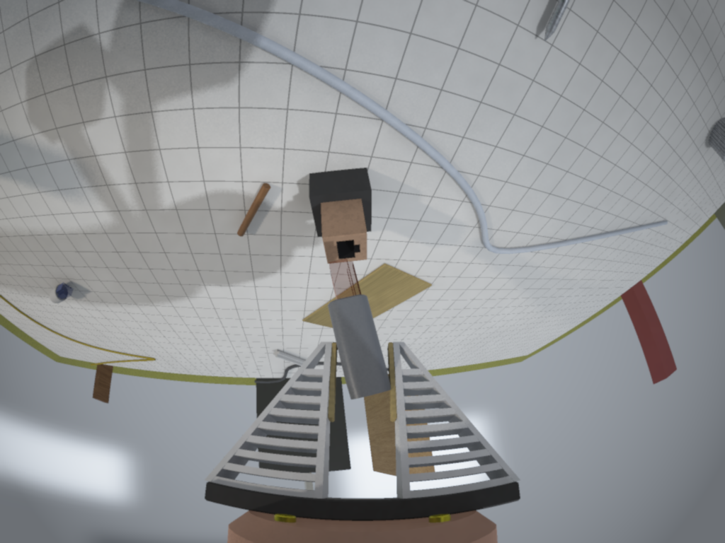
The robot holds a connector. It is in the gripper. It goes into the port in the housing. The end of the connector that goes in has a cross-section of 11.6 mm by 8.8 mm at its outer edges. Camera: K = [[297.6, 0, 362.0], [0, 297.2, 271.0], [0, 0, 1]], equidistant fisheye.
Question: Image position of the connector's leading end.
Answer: [338, 266]

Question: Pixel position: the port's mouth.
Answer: [346, 249]

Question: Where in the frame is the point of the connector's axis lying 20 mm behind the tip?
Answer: [350, 317]

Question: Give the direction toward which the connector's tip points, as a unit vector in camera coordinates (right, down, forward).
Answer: [-0.24, -0.90, 0.36]

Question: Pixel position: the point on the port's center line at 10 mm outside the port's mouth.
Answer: [348, 270]

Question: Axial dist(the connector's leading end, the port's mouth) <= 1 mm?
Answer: no

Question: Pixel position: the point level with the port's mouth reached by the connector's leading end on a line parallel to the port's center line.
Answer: [336, 245]

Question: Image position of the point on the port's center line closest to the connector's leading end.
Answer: [348, 270]

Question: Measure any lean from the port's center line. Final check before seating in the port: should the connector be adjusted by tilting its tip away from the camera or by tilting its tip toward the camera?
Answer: It should be adjusted by tilting its tip 11° away from the camera.
